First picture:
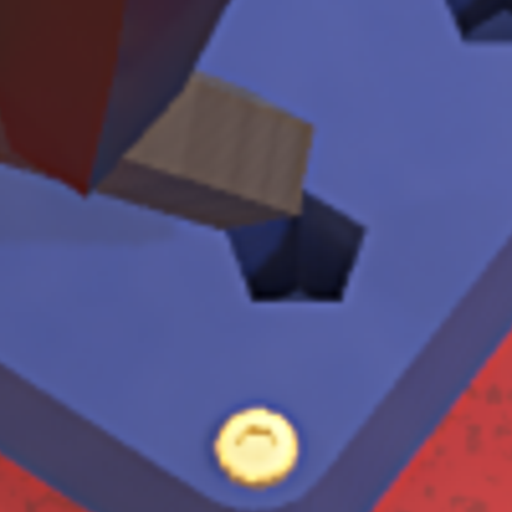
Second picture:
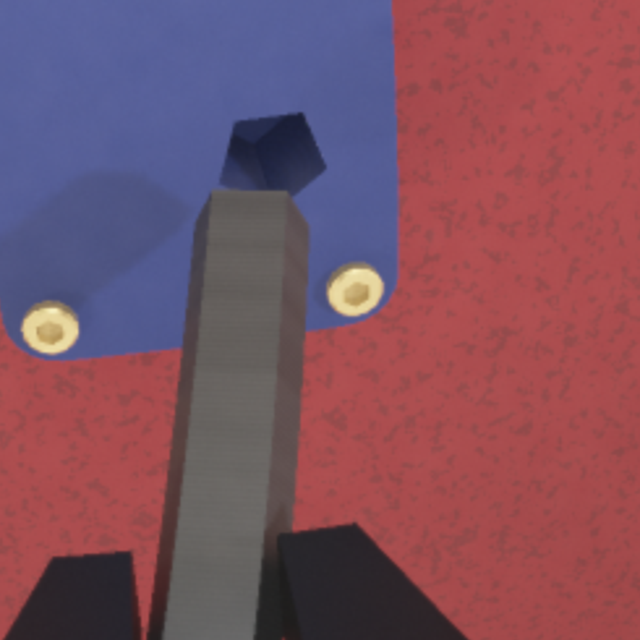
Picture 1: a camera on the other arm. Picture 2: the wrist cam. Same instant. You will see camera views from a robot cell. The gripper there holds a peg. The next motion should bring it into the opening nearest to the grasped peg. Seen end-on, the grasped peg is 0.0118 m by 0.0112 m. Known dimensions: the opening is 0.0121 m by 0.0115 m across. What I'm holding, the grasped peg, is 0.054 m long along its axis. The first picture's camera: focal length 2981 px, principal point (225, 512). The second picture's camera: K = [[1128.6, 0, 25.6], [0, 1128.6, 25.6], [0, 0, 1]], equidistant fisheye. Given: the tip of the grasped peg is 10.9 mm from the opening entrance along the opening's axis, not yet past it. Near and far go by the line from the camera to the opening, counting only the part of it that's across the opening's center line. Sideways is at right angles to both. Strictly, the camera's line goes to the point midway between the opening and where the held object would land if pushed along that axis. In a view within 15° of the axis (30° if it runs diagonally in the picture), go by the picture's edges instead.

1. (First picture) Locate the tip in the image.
(253, 162)

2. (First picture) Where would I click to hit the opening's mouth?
(296, 248)

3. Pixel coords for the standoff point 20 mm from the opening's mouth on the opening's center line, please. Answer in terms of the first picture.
(294, 121)

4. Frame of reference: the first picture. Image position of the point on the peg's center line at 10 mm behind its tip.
(192, 141)

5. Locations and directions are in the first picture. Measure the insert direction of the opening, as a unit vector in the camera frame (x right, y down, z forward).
[0.03, 0.42, 0.91]

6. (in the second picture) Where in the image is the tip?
(251, 215)

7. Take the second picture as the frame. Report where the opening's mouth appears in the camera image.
(272, 160)

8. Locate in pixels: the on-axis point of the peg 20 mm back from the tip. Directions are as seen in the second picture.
(236, 404)

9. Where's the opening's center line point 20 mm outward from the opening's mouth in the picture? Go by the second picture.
(304, 251)

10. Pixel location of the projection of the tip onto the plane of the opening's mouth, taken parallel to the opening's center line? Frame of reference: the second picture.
(238, 168)

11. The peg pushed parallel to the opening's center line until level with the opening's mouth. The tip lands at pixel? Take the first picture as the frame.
(256, 230)

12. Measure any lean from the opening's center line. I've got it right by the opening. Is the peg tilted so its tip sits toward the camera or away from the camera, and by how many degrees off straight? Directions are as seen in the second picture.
Tip toward the camera, 30°

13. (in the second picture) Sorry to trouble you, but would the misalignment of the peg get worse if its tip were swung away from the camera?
No

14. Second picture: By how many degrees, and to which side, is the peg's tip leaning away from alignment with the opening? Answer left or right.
18 degrees, right

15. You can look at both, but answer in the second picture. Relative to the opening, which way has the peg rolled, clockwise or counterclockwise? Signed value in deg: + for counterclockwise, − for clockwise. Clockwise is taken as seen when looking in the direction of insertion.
0

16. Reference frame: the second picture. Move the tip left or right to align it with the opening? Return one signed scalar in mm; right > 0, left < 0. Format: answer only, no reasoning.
4

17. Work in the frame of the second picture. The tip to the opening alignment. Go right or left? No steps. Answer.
right
